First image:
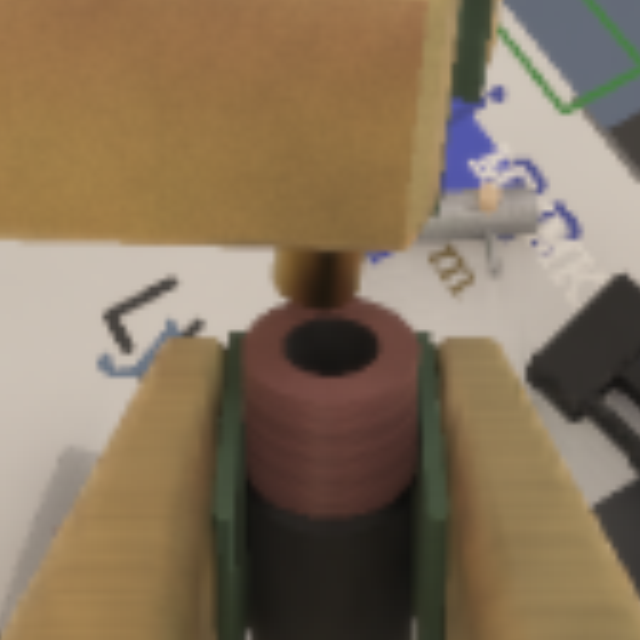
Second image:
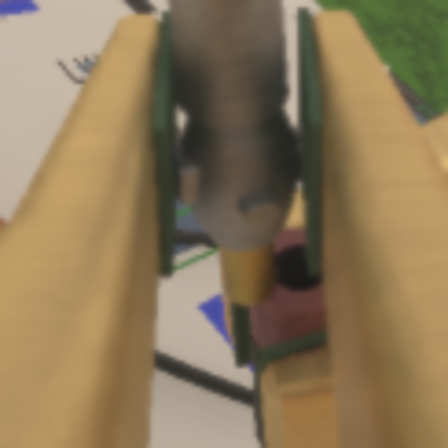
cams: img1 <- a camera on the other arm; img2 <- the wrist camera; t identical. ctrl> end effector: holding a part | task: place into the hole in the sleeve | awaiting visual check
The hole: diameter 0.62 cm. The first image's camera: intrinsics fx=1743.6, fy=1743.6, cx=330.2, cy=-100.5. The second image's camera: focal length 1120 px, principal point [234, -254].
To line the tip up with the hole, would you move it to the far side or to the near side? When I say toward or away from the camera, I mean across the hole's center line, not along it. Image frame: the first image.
near side
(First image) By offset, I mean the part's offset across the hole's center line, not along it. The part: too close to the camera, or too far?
Too far
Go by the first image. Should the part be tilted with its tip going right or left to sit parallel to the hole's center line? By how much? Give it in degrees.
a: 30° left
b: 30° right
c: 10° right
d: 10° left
c
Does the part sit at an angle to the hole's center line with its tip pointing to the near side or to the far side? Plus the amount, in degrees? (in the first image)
0°
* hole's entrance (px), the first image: [330, 346]
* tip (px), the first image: [314, 284]
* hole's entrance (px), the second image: [299, 267]
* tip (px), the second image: [250, 285]
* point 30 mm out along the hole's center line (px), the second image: [297, 49]
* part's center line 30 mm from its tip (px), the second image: [228, 35]
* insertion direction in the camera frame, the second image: [0.03, 0.91, 0.42]
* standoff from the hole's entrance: 1 mm
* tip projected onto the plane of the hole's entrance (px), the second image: [250, 289]
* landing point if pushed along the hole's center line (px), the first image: [314, 291]
